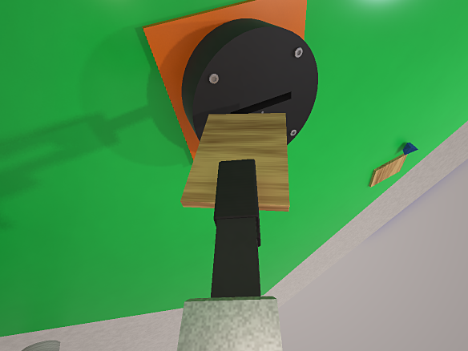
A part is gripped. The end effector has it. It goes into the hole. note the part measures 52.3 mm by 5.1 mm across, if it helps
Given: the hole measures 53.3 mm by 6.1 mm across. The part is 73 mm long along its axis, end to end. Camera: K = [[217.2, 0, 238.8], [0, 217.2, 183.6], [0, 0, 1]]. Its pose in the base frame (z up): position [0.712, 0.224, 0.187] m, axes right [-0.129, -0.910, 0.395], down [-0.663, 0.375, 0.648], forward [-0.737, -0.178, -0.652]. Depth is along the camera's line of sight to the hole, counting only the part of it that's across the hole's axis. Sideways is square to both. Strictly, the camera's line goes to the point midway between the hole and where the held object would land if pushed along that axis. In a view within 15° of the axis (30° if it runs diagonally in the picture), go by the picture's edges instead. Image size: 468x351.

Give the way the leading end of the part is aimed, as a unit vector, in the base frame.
[0.05, -0.50, -0.86]

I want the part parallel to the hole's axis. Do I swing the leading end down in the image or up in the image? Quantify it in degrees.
25.9 degrees down

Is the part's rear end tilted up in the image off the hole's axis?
No

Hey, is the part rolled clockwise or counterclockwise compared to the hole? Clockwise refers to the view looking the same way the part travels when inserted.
Clockwise

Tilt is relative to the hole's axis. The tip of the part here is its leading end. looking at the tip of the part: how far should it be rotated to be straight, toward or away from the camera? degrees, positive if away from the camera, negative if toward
-16.0°

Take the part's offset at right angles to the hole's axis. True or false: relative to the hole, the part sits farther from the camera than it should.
False

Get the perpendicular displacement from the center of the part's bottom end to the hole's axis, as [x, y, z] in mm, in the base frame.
[-7.1, -21.2, 0.0]

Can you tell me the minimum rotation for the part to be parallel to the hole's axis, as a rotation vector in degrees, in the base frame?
[30, 3, 0]
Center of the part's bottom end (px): (246, 116)
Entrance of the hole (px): (261, 105)
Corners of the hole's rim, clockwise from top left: (230, 112), (291, 91), (291, 98), (231, 119)
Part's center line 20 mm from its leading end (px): (243, 135)
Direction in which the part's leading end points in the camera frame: [0.11, -0.78, 0.62]
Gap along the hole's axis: 18.9 mm
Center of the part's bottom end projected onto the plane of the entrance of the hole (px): (236, 105)
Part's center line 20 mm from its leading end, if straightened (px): (259, 130)
